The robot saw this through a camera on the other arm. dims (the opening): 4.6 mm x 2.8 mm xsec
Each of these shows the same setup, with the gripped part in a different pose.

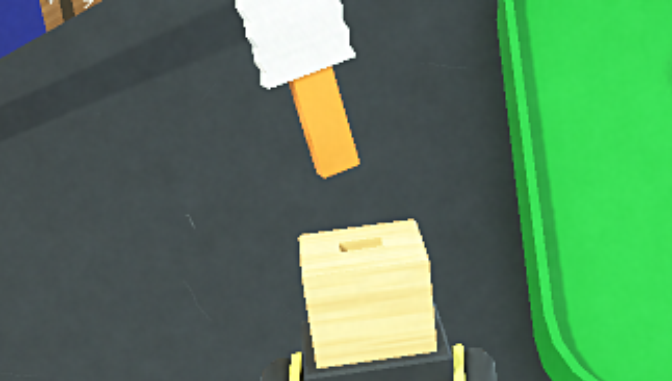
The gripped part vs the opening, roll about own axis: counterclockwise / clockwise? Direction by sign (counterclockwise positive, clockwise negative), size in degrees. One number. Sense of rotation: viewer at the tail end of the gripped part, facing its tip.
15
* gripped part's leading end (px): (338, 169)
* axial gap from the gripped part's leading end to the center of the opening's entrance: 8.2 mm

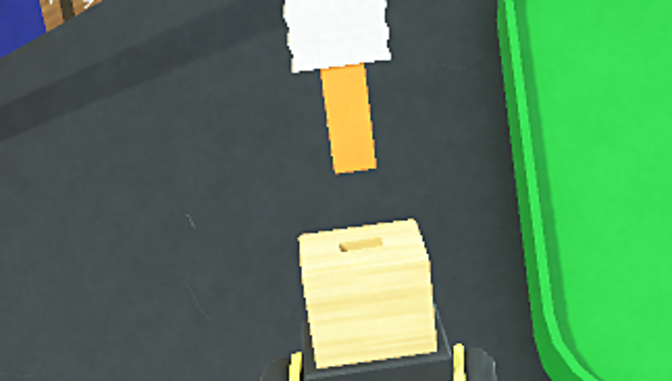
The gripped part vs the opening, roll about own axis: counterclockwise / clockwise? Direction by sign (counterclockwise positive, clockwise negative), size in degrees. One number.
0
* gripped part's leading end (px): (354, 167)
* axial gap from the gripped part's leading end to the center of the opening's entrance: 9.4 mm
